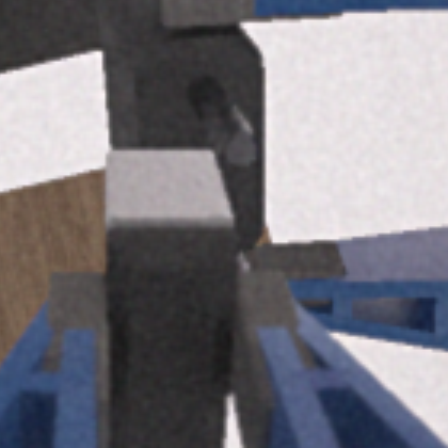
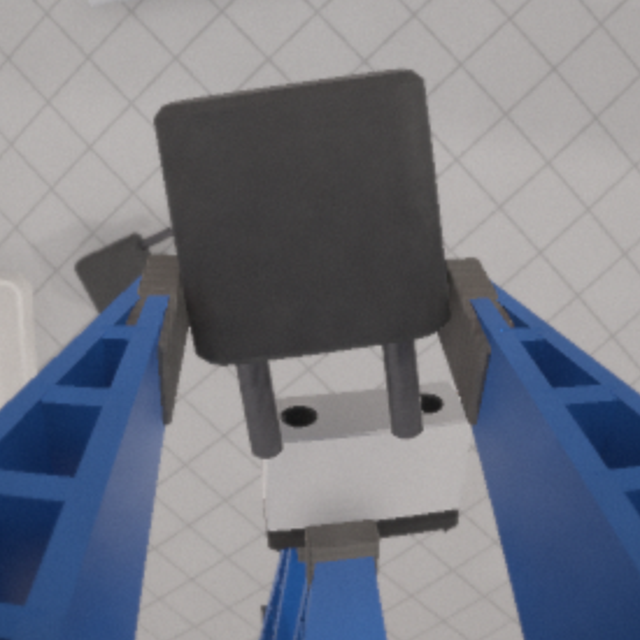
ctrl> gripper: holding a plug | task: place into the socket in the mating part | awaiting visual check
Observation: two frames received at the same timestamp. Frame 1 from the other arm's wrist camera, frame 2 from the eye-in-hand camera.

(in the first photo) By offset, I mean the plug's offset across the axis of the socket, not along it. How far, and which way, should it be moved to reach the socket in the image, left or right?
10.4 mm left

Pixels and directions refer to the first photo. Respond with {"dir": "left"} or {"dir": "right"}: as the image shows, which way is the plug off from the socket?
{"dir": "right"}

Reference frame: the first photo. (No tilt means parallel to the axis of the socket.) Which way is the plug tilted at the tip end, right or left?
Right

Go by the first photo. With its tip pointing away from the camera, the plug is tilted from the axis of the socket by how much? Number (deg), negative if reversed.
8

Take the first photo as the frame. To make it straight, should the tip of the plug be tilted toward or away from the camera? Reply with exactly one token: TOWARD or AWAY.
TOWARD

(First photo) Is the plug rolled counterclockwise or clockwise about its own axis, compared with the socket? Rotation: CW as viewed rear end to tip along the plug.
Clockwise

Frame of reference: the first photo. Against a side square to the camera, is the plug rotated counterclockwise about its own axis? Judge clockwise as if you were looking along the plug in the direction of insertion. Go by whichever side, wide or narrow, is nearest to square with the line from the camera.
Yes

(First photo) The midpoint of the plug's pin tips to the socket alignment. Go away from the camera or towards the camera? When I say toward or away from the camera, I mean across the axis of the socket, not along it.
Away

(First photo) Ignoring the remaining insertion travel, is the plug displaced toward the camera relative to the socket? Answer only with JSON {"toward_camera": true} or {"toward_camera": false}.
{"toward_camera": true}
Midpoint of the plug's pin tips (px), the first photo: [242, 227]
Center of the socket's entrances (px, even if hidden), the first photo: [156, 277]
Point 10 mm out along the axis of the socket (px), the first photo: [152, 238]
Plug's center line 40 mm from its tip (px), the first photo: [166, 88]
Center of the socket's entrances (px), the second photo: [363, 410]
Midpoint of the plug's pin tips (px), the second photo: [337, 444]
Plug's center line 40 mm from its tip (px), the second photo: [296, 152]
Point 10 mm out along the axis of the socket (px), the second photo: [364, 353]
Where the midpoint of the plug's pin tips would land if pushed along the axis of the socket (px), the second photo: [337, 452]
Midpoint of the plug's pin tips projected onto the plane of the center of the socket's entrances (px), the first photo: [244, 233]

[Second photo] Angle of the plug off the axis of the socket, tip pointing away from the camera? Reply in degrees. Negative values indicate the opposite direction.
-8

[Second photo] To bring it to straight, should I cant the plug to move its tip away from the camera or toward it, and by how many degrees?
Tip away from the camera, 8°
